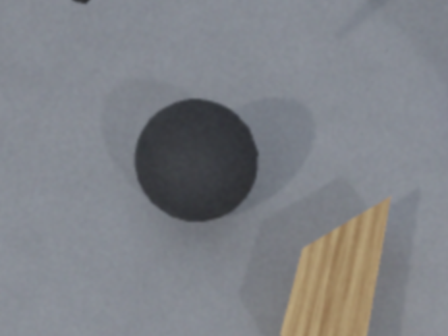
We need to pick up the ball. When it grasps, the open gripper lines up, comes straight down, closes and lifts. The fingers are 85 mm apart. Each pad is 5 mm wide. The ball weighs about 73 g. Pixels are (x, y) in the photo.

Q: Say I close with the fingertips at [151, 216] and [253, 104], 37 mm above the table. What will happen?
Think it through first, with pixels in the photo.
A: Way in: clear.
The fingers overlap it by 25 mm from their tips.
Width at the pads: 58 mm
Once gripped, the pads press on it about 15° from head-on.
Weight: about 73 g
Center of mass: [197, 160], 6 mm horizontally from the middle of where it's gripped
The pads can hold that.
Answer: It's held firmly, and lifts cleanly.
